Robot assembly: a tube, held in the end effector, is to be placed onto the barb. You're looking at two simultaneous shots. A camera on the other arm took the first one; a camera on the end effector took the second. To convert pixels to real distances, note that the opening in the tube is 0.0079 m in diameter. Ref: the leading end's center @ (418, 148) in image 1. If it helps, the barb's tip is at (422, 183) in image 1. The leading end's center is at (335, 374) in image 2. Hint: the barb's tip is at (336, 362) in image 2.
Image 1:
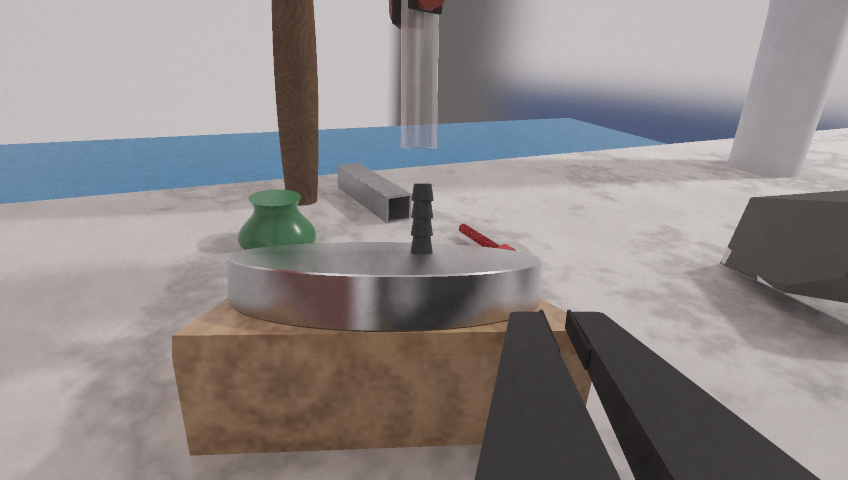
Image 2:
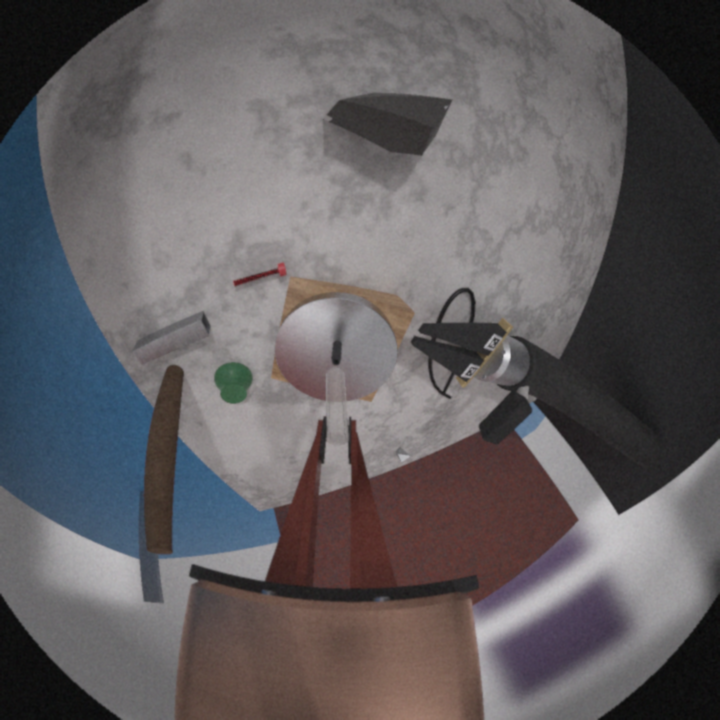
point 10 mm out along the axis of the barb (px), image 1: (423, 153)
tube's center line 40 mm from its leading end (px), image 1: (420, 18)
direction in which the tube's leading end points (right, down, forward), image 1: [-0.01, 0.99, 0.14]
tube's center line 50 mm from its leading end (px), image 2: (337, 436)
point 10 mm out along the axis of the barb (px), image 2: (335, 370)
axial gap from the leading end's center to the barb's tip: 11.5 mm
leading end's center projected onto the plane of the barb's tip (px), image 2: (336, 364)
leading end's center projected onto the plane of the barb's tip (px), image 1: (418, 183)
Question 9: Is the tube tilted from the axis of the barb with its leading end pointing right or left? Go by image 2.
left
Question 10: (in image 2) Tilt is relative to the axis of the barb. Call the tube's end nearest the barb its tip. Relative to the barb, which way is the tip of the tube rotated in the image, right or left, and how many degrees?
Left, 4 degrees
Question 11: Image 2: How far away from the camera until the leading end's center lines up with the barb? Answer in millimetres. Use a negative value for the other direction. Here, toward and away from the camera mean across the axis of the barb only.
-1.6
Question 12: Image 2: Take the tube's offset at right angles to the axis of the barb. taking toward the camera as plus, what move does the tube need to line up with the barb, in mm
+1.6 mm
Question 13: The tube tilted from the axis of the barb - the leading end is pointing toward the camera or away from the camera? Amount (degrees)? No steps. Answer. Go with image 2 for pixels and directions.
toward, 2°
